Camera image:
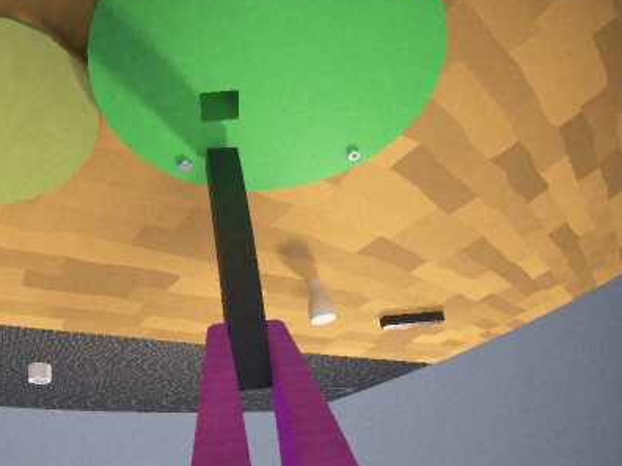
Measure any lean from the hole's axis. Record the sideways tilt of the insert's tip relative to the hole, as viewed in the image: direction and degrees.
Right, 3°
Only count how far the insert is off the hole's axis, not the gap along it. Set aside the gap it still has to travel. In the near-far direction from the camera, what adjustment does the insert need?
Move it nearer the camera.
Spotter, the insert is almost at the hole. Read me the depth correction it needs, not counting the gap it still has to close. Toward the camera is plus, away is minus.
+21.2 mm
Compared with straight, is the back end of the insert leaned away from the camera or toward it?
Away from the camera
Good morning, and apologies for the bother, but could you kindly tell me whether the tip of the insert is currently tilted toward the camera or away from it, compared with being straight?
Toward
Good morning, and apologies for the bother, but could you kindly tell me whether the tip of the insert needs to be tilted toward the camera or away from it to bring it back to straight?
Away
